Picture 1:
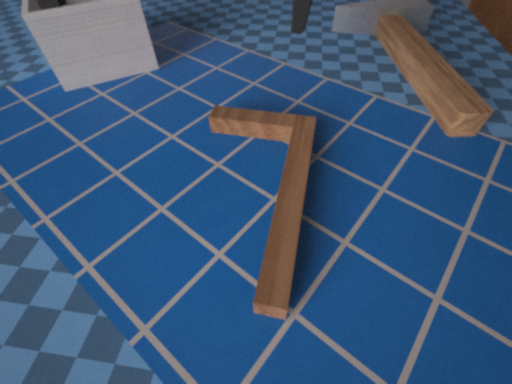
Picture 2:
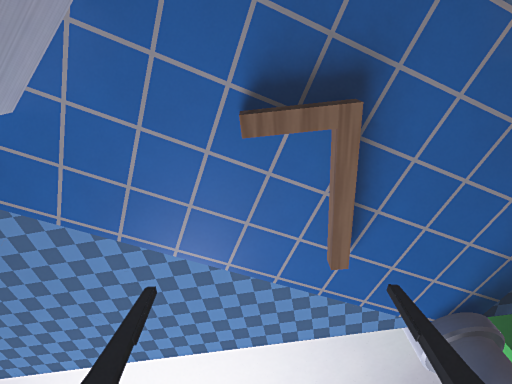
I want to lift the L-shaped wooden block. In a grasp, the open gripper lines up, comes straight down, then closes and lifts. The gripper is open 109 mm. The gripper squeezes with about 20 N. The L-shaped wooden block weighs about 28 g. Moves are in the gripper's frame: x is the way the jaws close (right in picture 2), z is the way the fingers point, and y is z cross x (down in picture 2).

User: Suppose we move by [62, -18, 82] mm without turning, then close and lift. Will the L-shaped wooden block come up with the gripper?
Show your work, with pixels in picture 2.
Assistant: Open fingertips: [274, 180] and [424, 180]
Their height above the table: 18 mm
Way in: clear.
Between the pads: nothing. They close 4 mm short of it.
Answer: No

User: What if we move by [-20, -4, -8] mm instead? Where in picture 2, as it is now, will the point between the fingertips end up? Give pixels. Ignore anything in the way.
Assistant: [228, 296]

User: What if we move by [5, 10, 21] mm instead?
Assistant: [277, 272]
